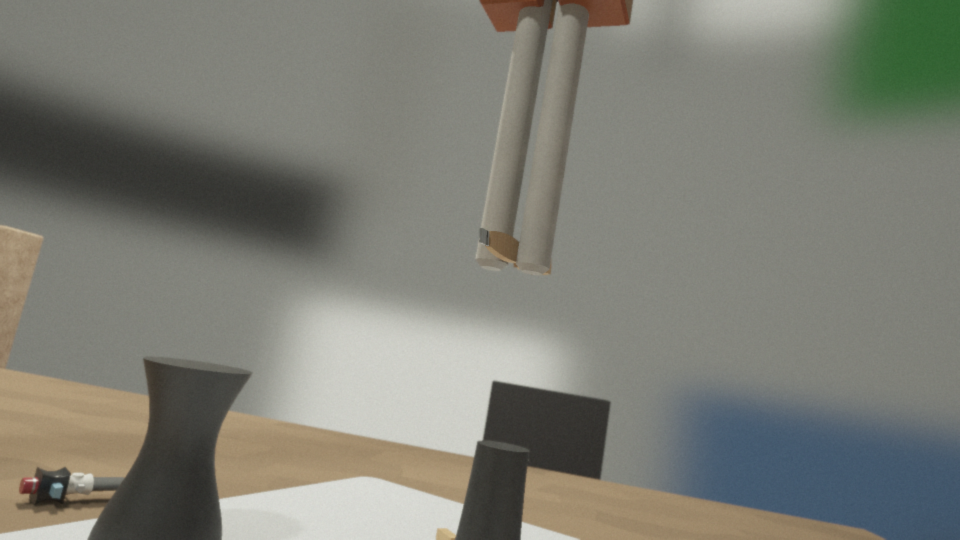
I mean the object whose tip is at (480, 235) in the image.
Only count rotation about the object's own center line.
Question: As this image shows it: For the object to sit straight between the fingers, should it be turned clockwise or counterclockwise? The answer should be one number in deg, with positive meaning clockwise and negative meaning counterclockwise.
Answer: 7
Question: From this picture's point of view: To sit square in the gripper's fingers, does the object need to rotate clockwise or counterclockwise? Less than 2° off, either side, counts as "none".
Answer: clockwise
